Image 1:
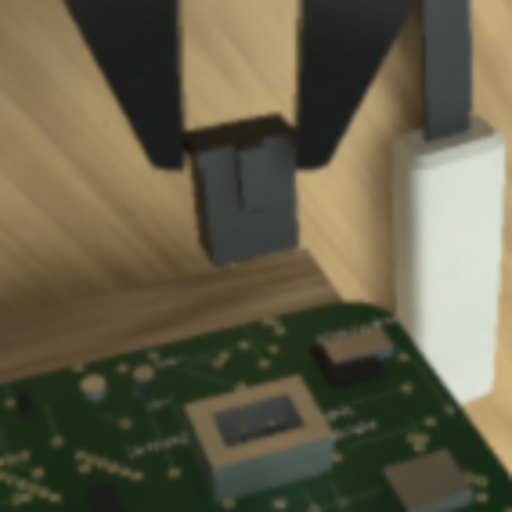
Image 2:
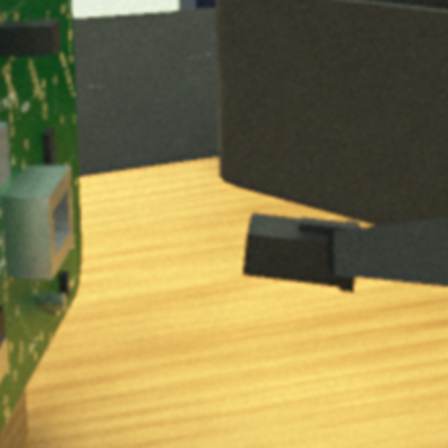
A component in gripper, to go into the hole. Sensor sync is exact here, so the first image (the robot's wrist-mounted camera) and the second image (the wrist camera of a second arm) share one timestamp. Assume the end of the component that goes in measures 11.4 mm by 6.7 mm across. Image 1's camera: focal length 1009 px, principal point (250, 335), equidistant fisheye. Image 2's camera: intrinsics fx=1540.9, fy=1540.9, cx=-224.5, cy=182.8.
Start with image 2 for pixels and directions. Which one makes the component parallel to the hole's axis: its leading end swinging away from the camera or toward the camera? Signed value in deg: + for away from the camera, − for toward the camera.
+3

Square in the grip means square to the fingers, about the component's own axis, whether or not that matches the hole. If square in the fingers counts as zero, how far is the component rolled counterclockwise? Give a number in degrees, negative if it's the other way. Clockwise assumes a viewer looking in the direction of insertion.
+18

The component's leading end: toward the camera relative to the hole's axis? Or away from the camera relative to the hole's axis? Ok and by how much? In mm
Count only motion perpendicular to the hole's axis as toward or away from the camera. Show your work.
Image 2: leading end at (246, 243), hole at (61, 221)
Image 1: leading end at (249, 247), hole at (257, 419)
Let g be the gap along the axis, d the offset away from image 2's camera, and s the offset downward in image 2
s ≈ 2.7 mm
In image 2 it looks 28.2 mm out along the axis: 0.98 g + 0.2 d = 28.2
In image 1 it looks -0.8 mm across the axis (right is positive): -1.0 d - 0.03 s = -0.8
Solving: g = 28.6 mm, d = 0.7 mm
Answer: 0.7 mm away

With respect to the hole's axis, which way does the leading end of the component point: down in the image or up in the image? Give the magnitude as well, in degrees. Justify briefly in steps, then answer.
Leading end at (246, 243)
10 mm back along its center line: (314, 251)
If it were straight, that would be at (314, 245)
The difference has a component of 6.5 px down in the image
At about 6.56 px/mm, that's 6.5 / 6.56 = 1.0 mm
Its back end leans asin(1.0 / 10) = 6° that way, so its leading end points up in the image
Answer: 6° up

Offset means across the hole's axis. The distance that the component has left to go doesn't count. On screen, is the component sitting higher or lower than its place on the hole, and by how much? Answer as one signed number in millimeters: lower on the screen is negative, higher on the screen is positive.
-2.7 mm
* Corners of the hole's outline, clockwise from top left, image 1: (210, 413), (287, 393), (306, 426), (226, 448)
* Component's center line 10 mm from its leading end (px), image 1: (242, 177)
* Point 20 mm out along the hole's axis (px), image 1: (256, 312)
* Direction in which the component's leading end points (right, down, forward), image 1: [0.07, 0.82, 0.57]
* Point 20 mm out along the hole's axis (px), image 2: (189, 224)
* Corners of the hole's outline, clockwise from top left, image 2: (68, 188), (69, 231), (55, 255), (53, 210)
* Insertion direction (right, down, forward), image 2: [-0.93, -0.01, 0.37]
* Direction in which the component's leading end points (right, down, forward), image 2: [-0.94, -0.11, 0.32]
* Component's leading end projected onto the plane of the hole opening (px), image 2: (62, 238)
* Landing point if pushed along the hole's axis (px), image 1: (252, 406)
